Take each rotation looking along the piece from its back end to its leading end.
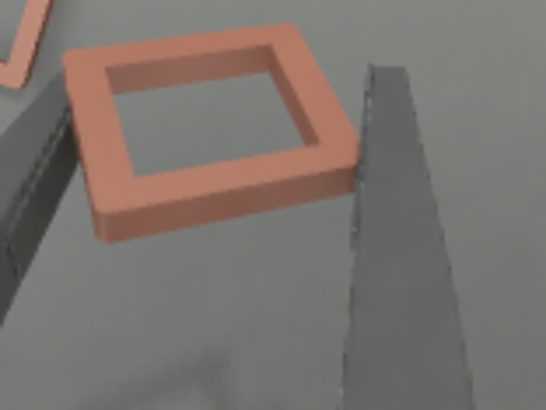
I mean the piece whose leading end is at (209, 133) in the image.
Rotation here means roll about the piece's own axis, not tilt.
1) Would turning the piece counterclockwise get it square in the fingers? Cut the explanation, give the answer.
no
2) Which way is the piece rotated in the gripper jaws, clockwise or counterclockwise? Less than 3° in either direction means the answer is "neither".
counterclockwise
